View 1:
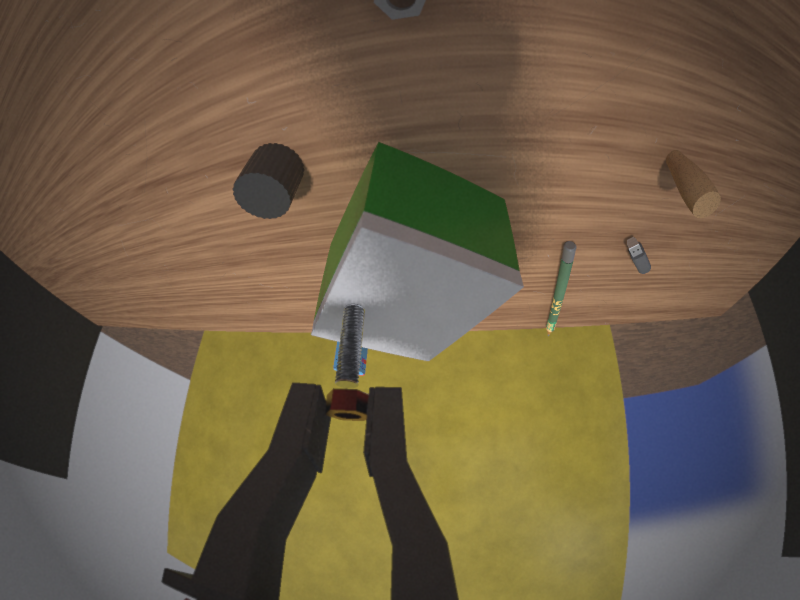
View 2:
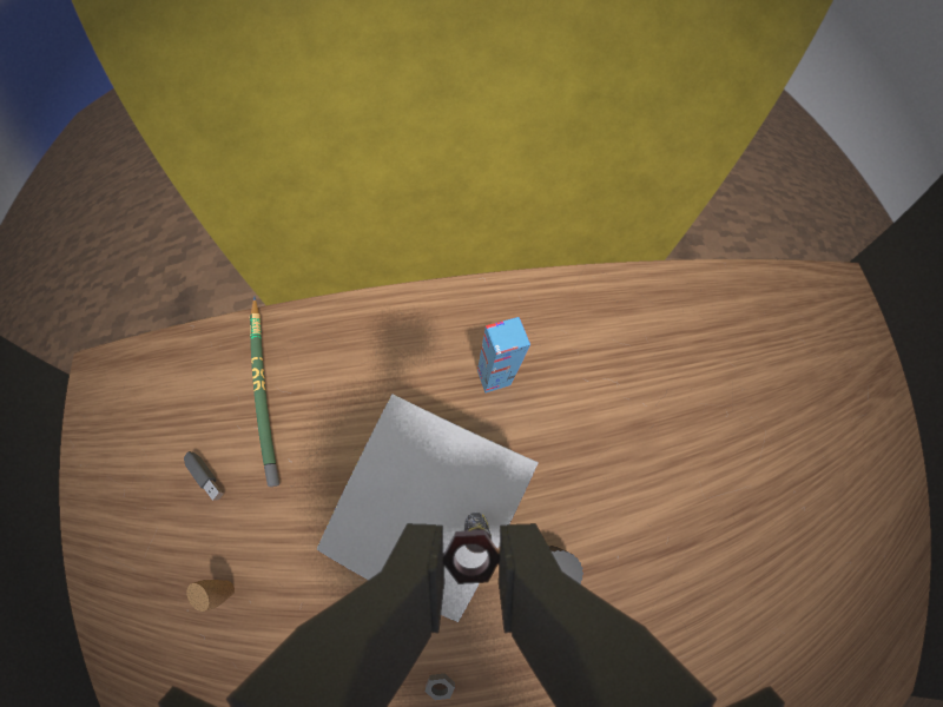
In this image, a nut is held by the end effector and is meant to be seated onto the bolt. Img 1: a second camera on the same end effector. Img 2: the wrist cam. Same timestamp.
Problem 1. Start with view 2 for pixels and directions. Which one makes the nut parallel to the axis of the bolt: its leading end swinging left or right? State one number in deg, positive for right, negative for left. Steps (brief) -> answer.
Leading end at (471, 553)
10 mm back along its center line: (471, 561)
If it were straight, that would be at (471, 561)
The difference has a component of 0.2 px right
At about 3.34 px/mm, that's 0.2 / 3.34 = 0.1 mm
Its rear end leans asin(0.1 / 10) = 1° that way, so its leading end points left
So: +1
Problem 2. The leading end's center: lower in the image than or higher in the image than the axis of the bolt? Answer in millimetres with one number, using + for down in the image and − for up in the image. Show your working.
Leading end at (471, 553), bolt at (477, 540)
Gap along the axis ≈ 5.3 mm
Pushed straight on, it lands at (471, 549)
Its miss has a component of 9.1 px down in the image
Scale that way ≈ 2.73 px/mm
Offset = 9.1 / 2.73 = 3.3 mm
So: +3.3
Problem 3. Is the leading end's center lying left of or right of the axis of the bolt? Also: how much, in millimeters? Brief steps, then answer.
Leading end at (471, 553), bolt at (477, 540)
Gap along the axis ≈ 5.3 mm
Pushed straight on, it lands at (471, 549)
Its miss has a component of 6.5 px left
Scale that way ≈ 2.94 px/mm
Offset = 6.5 / 2.94 = 2.2 mm
So: Left, 2.2 mm
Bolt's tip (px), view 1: (346, 384)
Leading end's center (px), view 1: (349, 395)
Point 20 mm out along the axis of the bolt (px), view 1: (342, 432)
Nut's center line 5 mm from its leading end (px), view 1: (348, 407)
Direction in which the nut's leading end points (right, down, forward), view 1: [0.02, -0.82, 0.57]
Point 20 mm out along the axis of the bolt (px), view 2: (479, 555)
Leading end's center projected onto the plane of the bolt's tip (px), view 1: (350, 382)
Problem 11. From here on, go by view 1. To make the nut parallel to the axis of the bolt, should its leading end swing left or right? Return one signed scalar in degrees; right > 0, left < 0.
0
